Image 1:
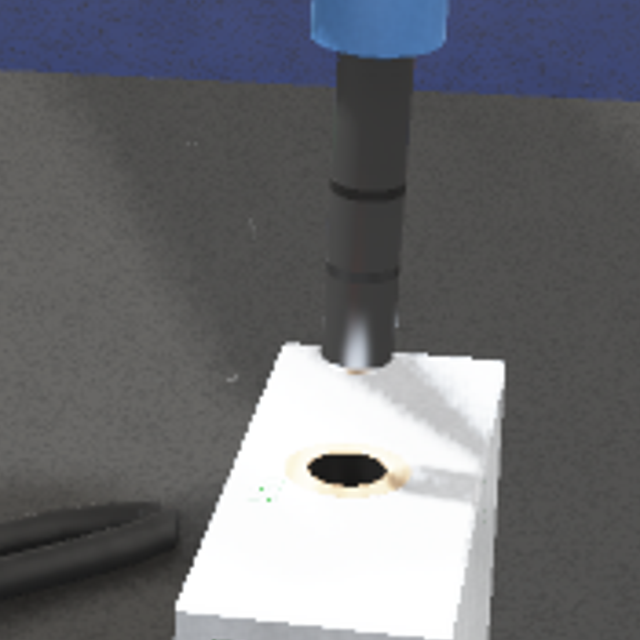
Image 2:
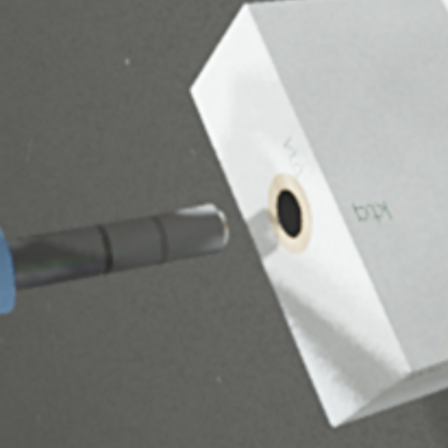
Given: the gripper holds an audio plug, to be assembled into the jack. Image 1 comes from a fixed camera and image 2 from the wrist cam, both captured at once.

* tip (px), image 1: (356, 363)
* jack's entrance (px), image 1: (347, 469)
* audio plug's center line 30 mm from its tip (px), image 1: (377, 36)
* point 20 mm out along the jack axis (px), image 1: (354, 260)
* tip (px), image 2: (220, 227)
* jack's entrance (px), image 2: (289, 213)
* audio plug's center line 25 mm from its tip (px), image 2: (39, 260)
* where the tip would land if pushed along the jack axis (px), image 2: (287, 213)
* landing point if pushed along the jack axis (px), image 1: (352, 471)

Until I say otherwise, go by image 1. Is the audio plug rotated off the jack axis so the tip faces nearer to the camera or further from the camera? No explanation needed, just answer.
further

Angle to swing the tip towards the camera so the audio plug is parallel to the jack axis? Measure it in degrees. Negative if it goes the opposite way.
2

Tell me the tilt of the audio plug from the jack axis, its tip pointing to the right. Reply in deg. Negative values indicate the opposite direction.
-1

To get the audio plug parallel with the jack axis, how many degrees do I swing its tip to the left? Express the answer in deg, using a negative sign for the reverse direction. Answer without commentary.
-1

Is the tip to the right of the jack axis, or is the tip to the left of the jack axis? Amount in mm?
0 mm

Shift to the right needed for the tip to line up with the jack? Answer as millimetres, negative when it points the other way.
0
